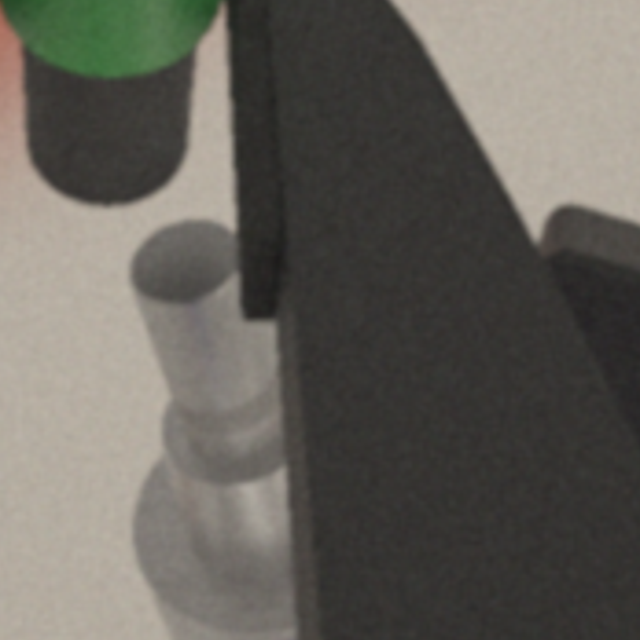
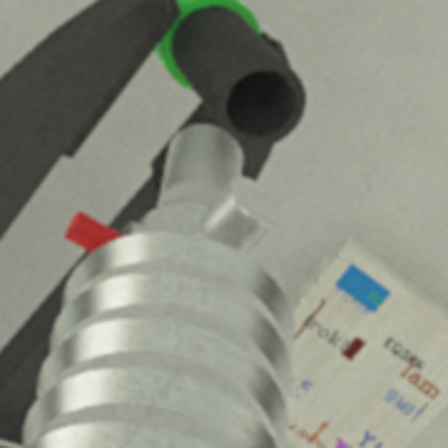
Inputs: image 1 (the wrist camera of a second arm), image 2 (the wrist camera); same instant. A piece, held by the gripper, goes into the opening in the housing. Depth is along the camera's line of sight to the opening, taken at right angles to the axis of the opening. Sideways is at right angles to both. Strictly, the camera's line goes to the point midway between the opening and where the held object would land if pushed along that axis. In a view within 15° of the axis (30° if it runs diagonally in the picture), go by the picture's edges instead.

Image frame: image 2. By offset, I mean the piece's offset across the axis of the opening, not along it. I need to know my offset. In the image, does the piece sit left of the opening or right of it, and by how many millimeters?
Left of it, 10 mm

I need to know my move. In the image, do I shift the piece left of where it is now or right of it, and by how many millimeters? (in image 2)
Right of it, 10 mm

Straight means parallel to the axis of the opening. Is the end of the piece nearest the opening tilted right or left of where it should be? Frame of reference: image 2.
right

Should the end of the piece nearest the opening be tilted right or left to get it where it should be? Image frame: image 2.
left
